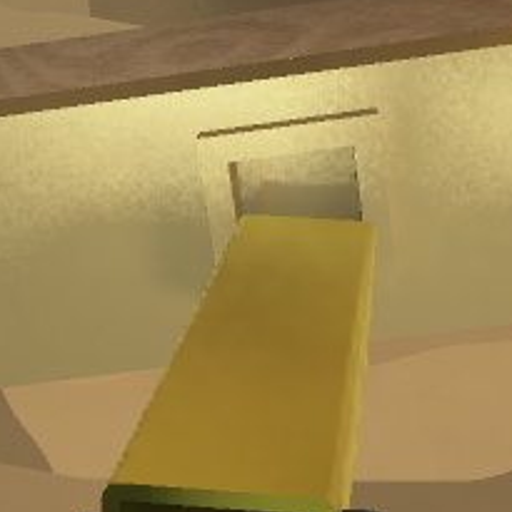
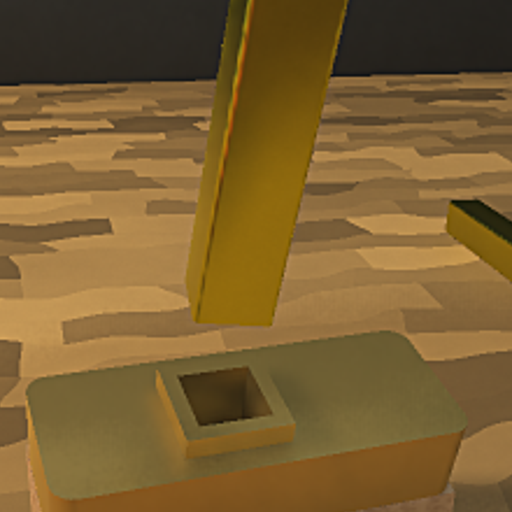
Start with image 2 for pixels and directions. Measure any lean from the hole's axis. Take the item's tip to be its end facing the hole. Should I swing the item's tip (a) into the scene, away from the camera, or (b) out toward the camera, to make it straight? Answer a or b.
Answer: a

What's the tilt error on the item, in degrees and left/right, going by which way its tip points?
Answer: 4° left

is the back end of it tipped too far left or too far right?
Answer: right

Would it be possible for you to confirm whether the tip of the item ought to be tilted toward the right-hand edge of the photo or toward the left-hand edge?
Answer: It ought to be tilted toward the right-hand edge.

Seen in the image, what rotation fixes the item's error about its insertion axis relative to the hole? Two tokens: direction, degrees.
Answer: anticlockwise 10

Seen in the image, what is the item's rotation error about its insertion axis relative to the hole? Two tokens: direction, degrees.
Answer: clockwise 10

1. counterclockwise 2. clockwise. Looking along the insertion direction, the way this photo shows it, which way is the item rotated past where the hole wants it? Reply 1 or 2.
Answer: 2

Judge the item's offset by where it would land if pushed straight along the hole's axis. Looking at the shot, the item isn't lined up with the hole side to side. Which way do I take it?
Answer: Right

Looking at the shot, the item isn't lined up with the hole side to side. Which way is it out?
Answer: Left

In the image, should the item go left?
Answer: No

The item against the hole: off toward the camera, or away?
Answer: away

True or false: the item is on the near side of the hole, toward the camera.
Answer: False

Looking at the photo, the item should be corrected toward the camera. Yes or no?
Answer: Yes
